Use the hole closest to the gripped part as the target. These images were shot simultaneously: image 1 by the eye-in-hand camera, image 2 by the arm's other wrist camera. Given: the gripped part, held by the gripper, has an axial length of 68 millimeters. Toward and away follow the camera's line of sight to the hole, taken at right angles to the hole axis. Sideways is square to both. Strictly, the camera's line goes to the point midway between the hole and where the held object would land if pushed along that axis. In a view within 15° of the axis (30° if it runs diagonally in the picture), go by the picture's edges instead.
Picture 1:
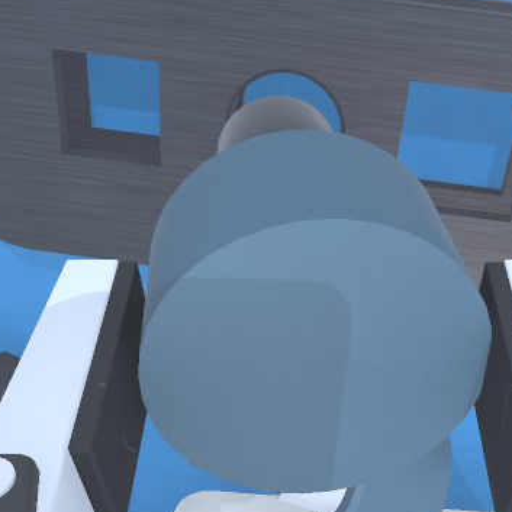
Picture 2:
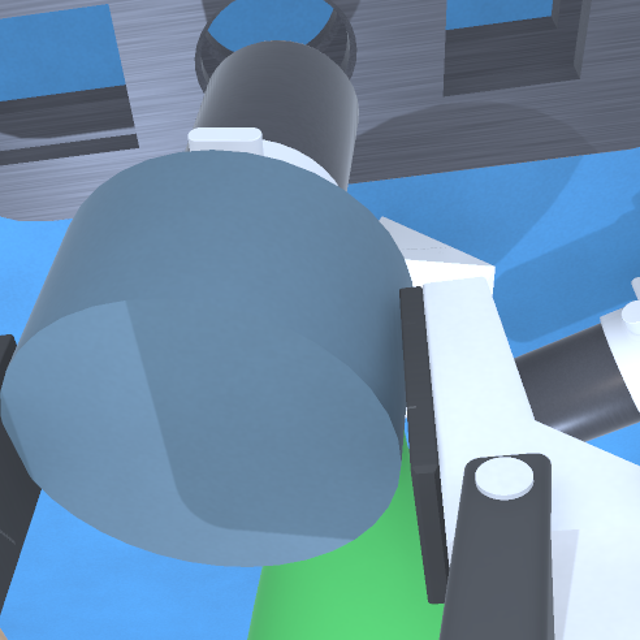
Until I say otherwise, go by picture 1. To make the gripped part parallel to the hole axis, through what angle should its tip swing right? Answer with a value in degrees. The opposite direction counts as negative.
13
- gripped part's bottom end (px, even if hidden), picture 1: (276,152)
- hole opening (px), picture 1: (284,132)
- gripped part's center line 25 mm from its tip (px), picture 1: (288,213)
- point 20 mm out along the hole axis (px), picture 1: (271,165)
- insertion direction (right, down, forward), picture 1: [0.09, -0.56, 0.82]
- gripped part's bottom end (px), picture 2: (281,107)
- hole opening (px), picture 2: (275,60)
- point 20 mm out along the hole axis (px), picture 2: (286,136)
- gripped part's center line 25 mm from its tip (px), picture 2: (256,209)
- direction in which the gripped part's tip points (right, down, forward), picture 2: [0.19, -0.72, 0.67]
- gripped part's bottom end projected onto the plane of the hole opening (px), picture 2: (275,60)
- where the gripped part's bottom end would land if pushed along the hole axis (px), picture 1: (284,132)
